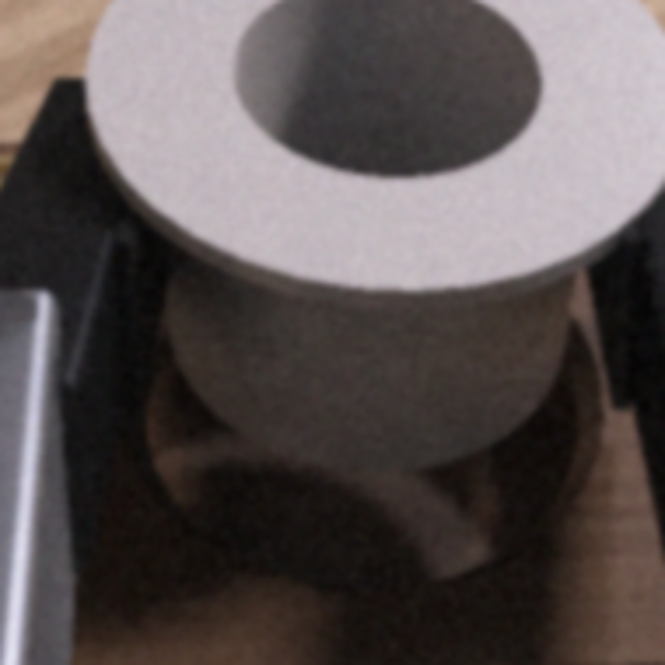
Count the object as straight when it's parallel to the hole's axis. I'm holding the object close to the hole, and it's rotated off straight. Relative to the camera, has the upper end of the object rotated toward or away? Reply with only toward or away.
away
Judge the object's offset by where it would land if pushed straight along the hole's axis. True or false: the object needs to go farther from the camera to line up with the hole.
False
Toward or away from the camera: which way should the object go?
Toward the camera
